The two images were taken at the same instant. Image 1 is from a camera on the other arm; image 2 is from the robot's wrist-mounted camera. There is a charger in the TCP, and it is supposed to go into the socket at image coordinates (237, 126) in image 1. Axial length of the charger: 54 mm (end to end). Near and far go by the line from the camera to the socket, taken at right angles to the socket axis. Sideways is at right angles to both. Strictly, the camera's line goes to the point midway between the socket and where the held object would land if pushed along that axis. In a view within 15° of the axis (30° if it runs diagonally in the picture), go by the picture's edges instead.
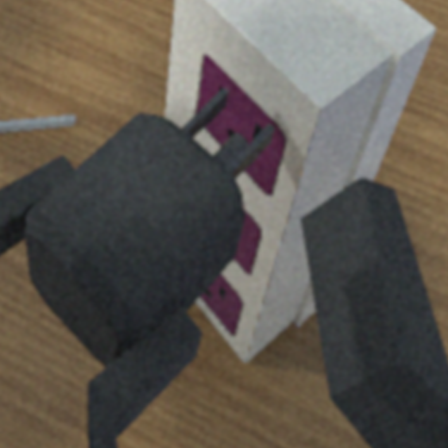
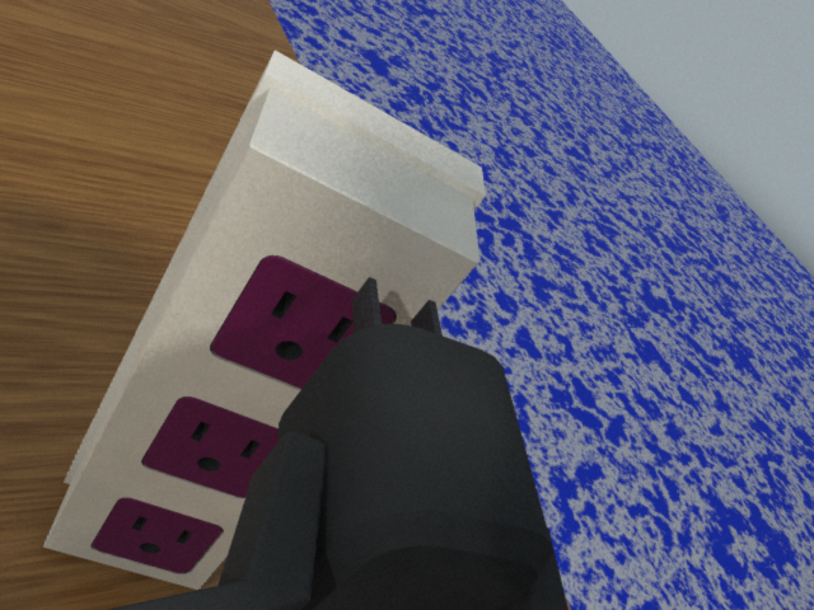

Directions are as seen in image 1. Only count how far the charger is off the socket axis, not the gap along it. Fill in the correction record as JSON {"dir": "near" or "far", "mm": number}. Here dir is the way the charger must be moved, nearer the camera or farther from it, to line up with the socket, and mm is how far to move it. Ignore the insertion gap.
{"dir": "far", "mm": 20.4}
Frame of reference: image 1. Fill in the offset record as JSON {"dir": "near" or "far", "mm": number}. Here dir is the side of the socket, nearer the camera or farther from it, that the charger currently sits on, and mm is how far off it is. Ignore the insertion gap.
{"dir": "near", "mm": 20.4}
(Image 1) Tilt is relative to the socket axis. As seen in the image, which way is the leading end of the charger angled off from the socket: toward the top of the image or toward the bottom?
top
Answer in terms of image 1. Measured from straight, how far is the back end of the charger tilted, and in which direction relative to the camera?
3°, toward the camera
